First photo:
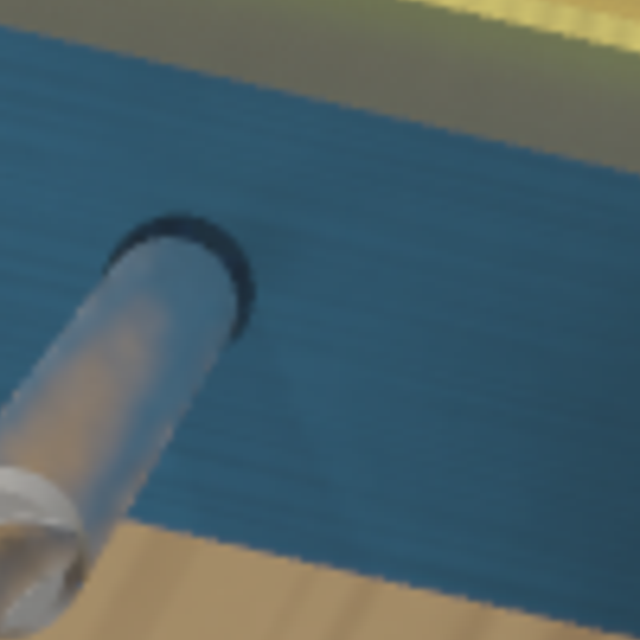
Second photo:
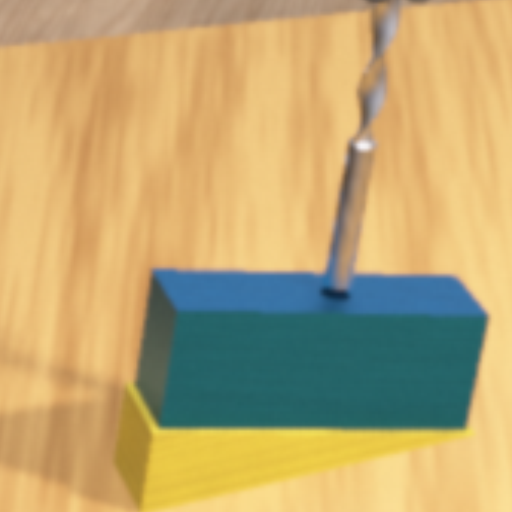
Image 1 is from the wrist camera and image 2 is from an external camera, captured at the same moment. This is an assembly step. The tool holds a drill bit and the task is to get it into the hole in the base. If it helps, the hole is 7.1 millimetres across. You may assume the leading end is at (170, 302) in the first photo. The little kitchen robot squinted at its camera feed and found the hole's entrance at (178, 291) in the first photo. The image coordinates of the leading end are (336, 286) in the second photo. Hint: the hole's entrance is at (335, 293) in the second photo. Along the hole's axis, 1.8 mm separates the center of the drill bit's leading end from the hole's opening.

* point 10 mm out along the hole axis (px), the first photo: (140, 347)
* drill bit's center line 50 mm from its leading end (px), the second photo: (372, 86)
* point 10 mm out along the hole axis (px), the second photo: (342, 254)
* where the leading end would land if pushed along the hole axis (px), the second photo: (335, 292)
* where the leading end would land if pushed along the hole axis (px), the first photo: (177, 292)
